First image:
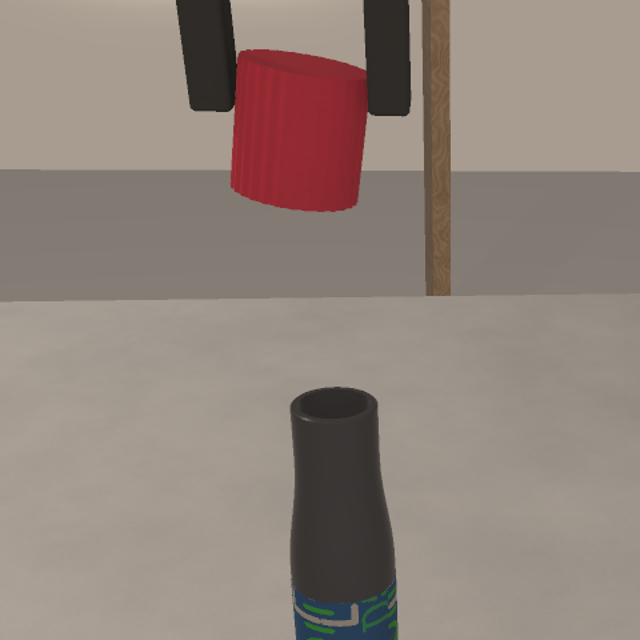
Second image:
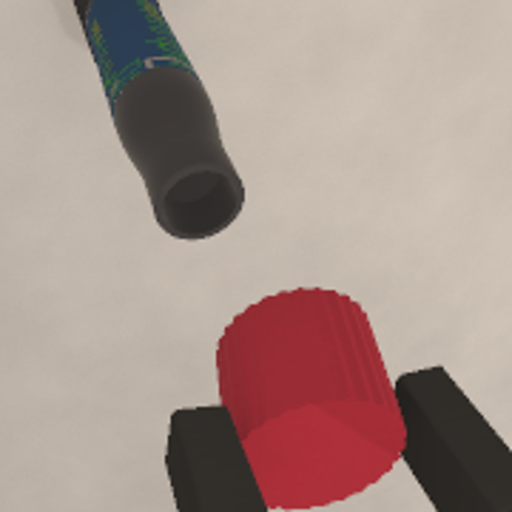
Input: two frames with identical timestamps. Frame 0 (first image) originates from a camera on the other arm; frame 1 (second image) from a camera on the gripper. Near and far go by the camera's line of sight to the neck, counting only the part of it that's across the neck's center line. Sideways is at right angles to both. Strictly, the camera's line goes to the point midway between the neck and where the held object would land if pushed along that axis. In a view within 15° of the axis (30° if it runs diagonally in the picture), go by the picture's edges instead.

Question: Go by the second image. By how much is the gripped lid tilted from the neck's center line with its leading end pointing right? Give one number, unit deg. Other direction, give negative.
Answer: 8
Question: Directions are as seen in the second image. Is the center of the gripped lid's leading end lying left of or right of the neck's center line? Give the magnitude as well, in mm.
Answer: 4.6 mm right
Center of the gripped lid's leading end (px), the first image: [294, 192]
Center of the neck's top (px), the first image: [334, 403]
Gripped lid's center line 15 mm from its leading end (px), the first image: [301, 111]
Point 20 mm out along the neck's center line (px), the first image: [328, 311]
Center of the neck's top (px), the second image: [200, 203]
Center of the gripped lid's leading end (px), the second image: [293, 346]
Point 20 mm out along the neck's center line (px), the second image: [225, 263]
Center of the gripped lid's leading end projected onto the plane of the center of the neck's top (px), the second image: [225, 201]
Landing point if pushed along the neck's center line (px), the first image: [309, 403]
